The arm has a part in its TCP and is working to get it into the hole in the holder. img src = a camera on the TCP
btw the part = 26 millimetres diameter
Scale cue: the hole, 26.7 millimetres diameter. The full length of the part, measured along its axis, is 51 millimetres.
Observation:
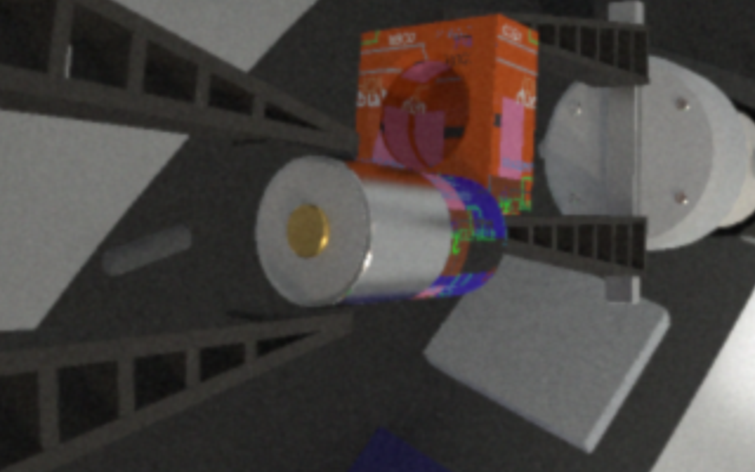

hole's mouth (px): x=417, y=112
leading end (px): x=454, y=236
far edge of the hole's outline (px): x=375, y=108
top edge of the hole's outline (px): x=426, y=57
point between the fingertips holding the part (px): x=336, y=231
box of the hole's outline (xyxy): [374, 57, 463, 168]
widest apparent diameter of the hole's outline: 112 px
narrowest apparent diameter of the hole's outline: 86 px
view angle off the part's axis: 29 deg
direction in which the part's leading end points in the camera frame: [0.36, 0.00, 0.93]
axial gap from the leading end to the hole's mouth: 4 mm
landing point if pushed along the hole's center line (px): x=465, y=236
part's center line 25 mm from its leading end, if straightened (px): x=381, y=232
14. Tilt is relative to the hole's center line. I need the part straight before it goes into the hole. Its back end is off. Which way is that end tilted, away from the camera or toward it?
Toward the camera.
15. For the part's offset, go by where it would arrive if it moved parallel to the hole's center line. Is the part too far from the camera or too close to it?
Too close to the camera, by 19 mm.
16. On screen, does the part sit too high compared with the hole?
No
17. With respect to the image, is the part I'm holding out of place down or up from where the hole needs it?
down
